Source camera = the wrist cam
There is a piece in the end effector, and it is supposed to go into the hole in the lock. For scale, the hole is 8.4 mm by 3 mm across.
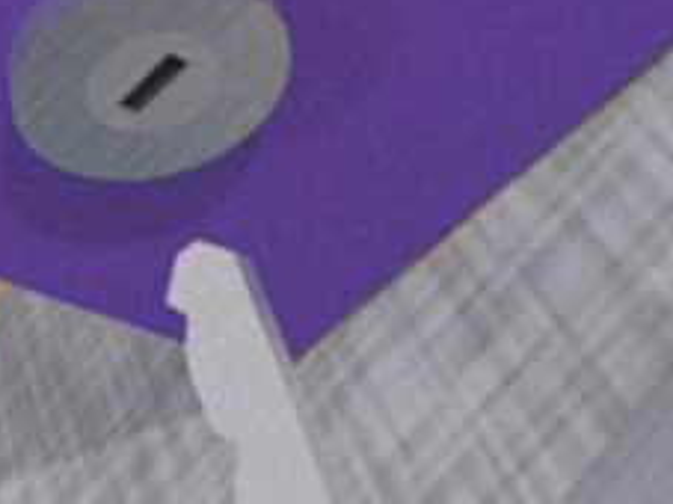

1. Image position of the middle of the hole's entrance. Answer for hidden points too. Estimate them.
(153, 83)
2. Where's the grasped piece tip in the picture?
(195, 252)
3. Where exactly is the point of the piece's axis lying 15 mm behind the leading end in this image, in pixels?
(256, 416)
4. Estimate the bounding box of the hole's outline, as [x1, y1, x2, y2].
[116, 52, 191, 114]
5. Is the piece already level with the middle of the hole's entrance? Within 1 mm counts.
No
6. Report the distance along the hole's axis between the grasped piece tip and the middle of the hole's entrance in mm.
21 mm
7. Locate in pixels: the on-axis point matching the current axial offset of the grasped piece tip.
(201, 256)
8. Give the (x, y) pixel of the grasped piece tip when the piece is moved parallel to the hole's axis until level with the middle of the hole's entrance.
(148, 78)
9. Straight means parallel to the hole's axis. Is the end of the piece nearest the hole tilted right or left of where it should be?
left
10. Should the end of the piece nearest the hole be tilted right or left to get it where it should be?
right
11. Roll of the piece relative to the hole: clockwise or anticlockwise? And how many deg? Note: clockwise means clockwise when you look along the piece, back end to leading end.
8 degrees clockwise
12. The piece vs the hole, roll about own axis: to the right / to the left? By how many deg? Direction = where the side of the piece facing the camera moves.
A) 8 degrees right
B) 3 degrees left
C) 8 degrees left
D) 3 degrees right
A
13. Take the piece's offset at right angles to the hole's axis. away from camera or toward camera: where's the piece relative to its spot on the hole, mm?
toward camera, 1 mm
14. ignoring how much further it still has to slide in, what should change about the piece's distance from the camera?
make it farther
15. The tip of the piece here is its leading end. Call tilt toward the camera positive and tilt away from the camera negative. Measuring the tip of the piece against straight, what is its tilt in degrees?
+6°
